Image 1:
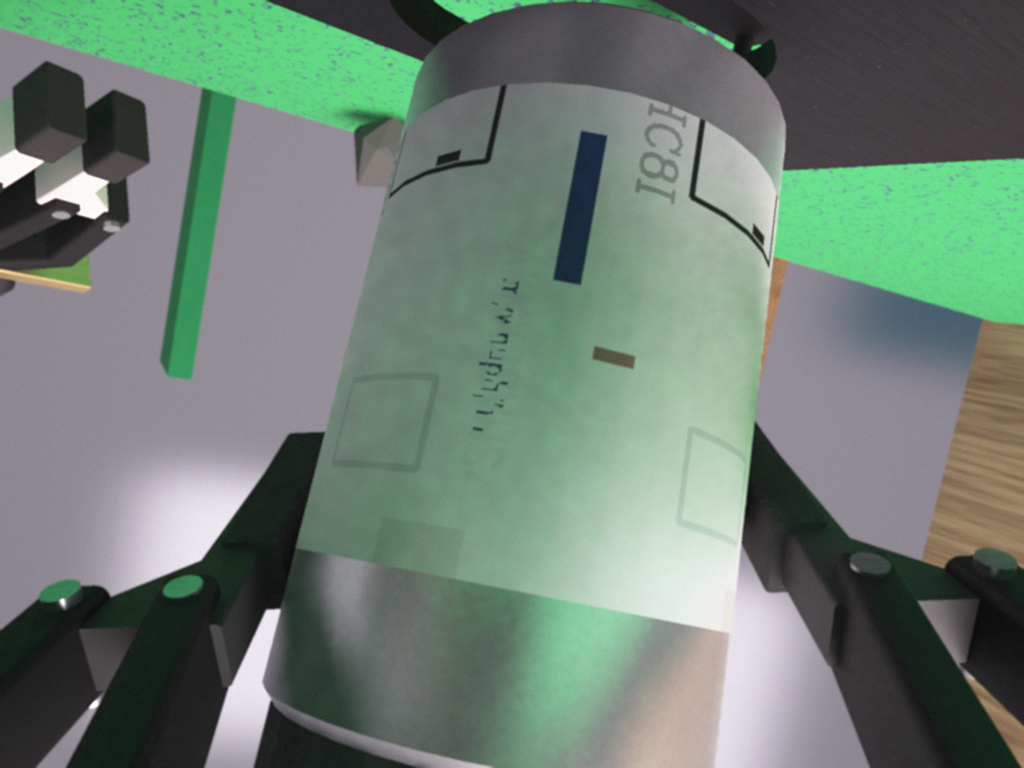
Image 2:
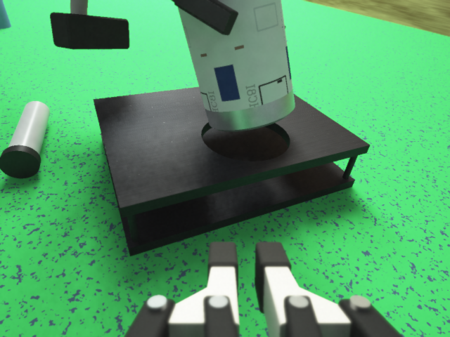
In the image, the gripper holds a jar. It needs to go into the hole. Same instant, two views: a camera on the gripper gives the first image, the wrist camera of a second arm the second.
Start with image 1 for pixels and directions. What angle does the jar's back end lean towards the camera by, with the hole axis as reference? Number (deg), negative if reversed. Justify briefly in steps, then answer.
If it were straight, the jar would be seen about 76° from end-on
It's seen about 56° from end-on
Its back end leans 76 - 56 = 20° towards the camera, so its leading end points away from the camera
Answer: 20
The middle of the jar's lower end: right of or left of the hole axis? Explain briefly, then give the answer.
Leading end at (595, 128), hole at (578, 39)
Gap along the axis ≈ 14.4 mm
Pushed straight in, it lands at (611, 46)
Its miss has a component of 34.0 px right
Scale that way ≈ 5.68 px/mm
Offset = 34.0 / 5.68 = 6.0 mm
Answer: Right
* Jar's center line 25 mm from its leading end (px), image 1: (571, 256)
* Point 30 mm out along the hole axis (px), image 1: (544, 209)
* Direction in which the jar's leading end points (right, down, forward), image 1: [0.19, -0.95, 0.25]
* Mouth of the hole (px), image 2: (245, 135)
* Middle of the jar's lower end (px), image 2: (251, 115)
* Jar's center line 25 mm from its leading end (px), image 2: (244, 82)
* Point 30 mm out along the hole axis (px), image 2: (250, 98)
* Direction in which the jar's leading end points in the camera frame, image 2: [0.23, 0.87, 0.43]
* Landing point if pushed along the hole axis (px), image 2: (249, 131)
